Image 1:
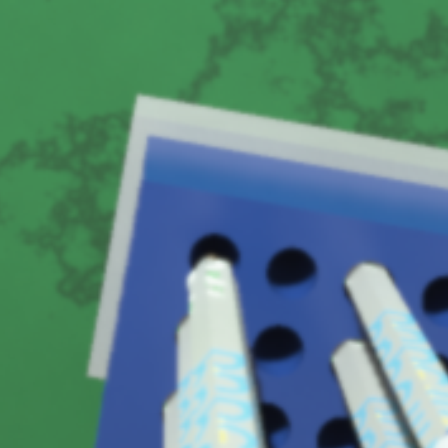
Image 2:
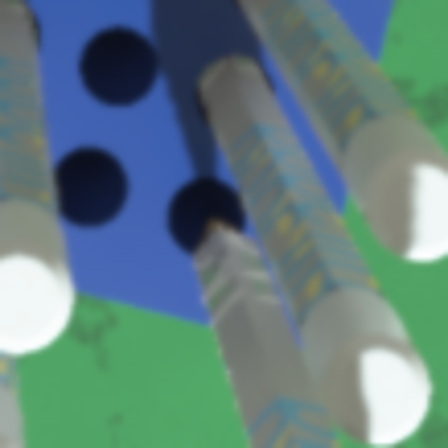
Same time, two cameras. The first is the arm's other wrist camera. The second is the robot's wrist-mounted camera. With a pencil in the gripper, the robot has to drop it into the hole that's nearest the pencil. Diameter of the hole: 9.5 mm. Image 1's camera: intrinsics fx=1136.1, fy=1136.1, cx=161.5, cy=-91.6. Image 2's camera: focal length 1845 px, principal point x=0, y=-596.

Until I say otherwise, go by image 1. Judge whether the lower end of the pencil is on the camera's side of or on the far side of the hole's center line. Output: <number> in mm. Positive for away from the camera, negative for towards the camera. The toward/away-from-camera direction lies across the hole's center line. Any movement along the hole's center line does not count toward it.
-0.4
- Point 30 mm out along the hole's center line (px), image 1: x=221, y=318
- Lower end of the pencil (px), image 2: x=212, y=221
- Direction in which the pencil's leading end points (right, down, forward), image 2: [-0.02, 0.08, 1.00]
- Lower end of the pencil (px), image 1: x=210, y=257
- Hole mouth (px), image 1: x=214, y=259
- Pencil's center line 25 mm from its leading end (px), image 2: x=244, y=310
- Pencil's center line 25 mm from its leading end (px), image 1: x=215, y=305
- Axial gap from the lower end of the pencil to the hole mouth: 0.2 mm
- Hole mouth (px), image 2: x=206, y=217
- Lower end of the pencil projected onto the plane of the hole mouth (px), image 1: x=210, y=257
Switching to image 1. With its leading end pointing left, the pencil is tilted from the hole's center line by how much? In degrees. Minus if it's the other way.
0
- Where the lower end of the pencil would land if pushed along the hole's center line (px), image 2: x=212, y=221
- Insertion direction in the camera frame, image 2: [-0.02, 0.08, 1.00]
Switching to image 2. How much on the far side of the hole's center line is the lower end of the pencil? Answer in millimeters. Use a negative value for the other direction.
0.6
